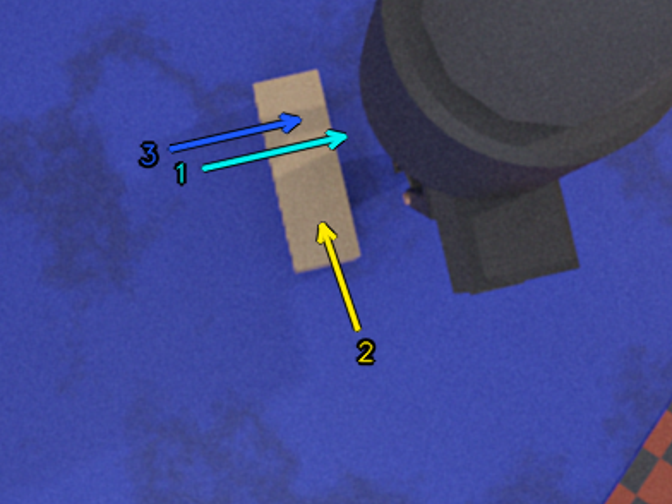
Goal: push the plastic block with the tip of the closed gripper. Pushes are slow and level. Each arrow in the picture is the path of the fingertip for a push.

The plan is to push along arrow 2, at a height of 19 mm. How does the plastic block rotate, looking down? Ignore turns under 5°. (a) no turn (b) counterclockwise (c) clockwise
a
